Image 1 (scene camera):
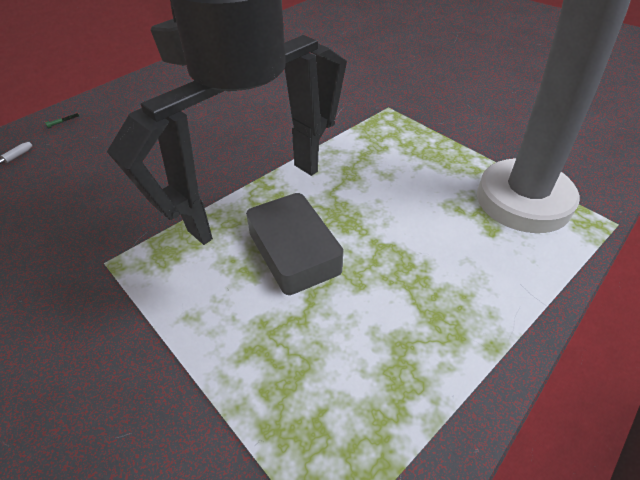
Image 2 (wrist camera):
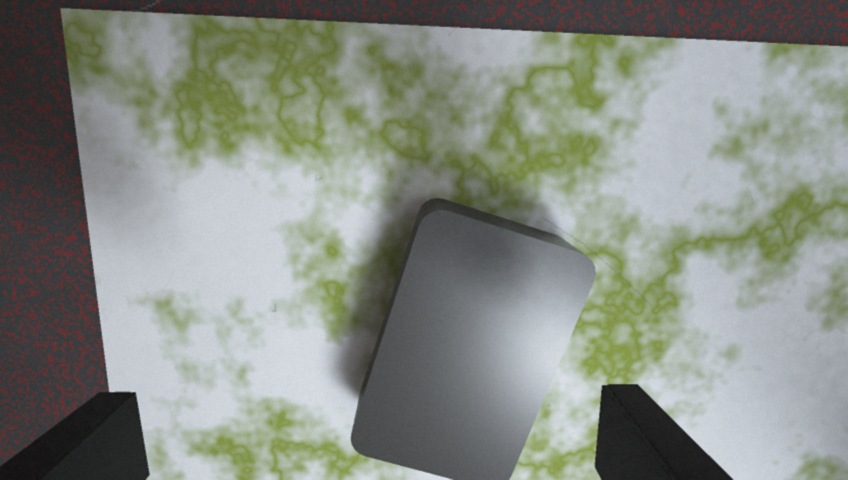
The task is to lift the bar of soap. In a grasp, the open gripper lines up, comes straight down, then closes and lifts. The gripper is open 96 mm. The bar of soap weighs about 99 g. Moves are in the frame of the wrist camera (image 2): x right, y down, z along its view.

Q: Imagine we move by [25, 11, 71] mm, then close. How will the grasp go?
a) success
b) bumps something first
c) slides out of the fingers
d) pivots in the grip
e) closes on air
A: a

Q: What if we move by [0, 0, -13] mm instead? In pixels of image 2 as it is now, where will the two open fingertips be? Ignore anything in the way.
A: [99, 464] and [624, 455]

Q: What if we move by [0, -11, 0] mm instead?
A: [143, 381] and [597, 374]

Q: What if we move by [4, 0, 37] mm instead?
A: [235, 380] and [564, 375]

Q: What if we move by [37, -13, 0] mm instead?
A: [320, 371] and [771, 364]

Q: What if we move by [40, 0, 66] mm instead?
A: [371, 355] and [640, 351]

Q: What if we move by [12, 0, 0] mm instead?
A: [202, 433] and [655, 426]

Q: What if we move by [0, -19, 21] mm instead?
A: [193, 326] and [567, 321]
